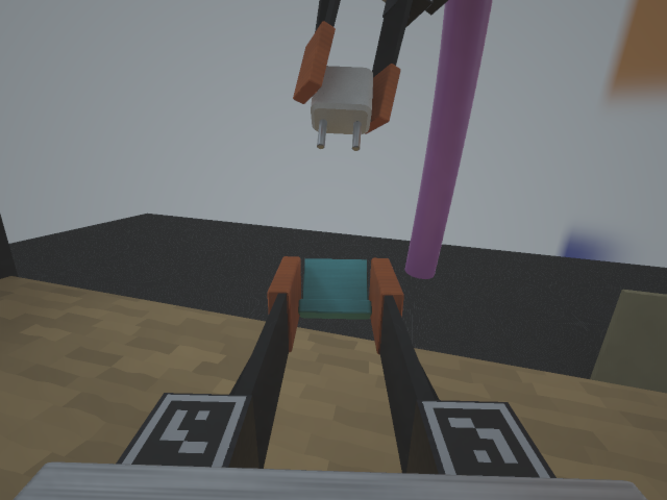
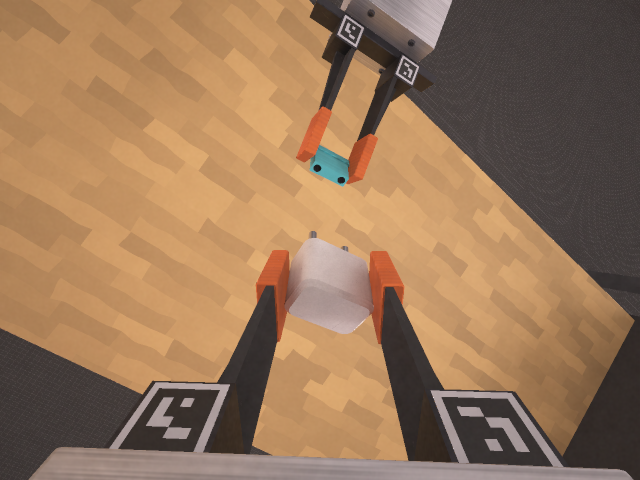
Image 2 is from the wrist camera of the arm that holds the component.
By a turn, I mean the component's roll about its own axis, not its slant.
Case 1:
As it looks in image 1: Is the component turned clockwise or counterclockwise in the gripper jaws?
Counterclockwise
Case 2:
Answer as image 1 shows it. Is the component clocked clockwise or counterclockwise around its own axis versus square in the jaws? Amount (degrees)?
Counterclockwise, 30°
